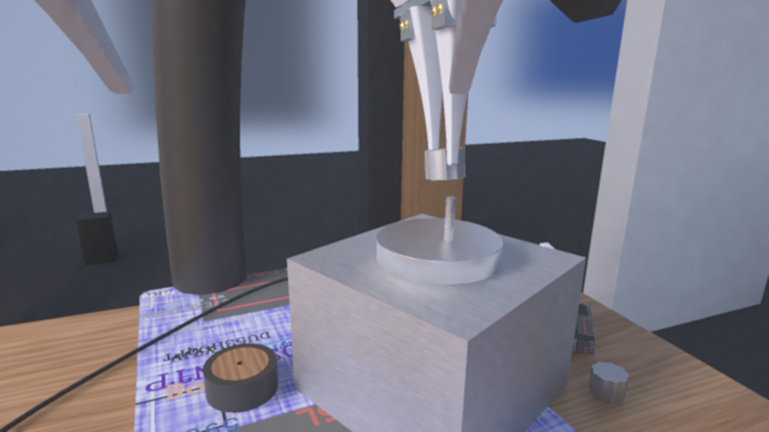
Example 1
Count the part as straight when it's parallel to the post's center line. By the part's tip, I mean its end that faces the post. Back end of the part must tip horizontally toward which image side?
Right

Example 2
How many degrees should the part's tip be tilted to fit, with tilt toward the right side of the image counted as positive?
-5.8°

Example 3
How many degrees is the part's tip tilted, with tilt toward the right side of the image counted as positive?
5.8°

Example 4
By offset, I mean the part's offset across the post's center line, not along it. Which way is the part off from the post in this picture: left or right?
left

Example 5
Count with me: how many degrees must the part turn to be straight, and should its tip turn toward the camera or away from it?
7.0 degrees, away from the camera.
